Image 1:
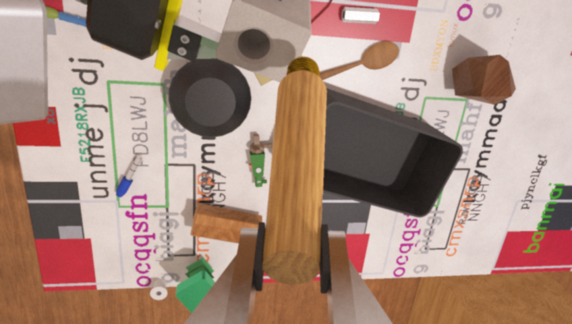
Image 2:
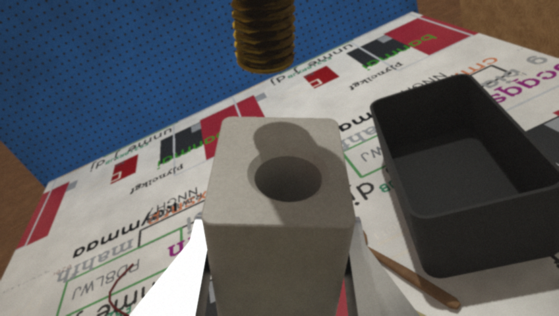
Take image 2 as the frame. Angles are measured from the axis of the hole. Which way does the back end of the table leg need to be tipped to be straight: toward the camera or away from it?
The back end needs to be tipped away from the camera.
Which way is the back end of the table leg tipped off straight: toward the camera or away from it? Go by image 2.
The back end is tipped toward the camera.
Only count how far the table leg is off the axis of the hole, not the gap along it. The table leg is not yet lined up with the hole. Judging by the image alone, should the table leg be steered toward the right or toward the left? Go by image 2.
Toward the right
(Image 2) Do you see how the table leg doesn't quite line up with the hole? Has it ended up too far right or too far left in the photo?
It's ended up too far left.
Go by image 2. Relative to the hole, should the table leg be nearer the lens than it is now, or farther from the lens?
Nearer
